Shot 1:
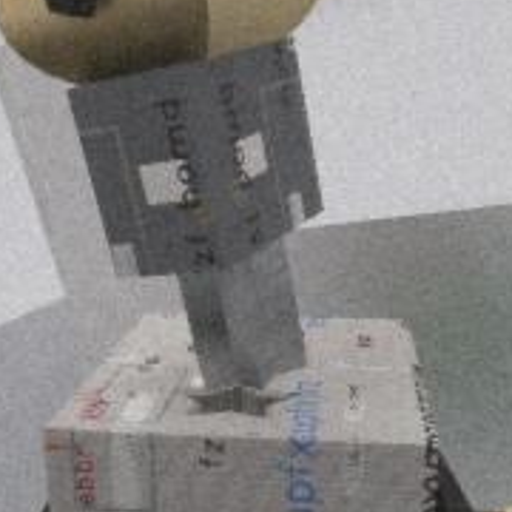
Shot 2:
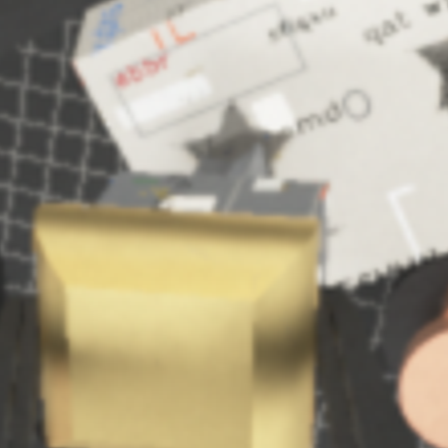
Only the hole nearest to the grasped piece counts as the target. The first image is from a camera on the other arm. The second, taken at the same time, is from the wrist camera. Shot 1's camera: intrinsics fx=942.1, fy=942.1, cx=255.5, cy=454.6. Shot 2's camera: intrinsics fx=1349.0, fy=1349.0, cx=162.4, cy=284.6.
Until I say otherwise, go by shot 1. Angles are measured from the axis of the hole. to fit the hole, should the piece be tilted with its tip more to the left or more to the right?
left

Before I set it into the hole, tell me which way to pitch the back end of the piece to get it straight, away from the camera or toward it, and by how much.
Away from the camera by 3°

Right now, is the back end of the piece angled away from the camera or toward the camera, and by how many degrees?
Toward the camera, 3 degrees

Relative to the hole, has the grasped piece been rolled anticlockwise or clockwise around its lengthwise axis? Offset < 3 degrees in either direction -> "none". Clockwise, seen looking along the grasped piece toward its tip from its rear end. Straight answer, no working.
clockwise

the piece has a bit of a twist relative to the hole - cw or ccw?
cw
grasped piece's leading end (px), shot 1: (254,373)
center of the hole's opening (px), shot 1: (234,398)
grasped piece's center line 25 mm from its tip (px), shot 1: (218,208)
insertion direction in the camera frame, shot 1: [-0.01, 0.93, 0.37]
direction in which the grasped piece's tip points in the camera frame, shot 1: [0.20, 0.89, 0.40]
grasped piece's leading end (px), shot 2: (244,187)
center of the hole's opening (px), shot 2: (237,158)
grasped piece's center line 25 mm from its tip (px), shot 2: (217,246)
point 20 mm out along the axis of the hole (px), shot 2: (236,222)
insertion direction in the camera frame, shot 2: [0.06, -0.54, 0.84]
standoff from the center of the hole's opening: 4.1 mm
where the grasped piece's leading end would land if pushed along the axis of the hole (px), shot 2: (244,174)
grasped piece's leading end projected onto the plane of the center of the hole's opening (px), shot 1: (254,399)

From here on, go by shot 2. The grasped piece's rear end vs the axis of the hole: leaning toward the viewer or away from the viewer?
toward

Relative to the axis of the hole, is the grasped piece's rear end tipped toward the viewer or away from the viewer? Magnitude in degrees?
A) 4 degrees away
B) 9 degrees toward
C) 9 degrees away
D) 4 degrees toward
B
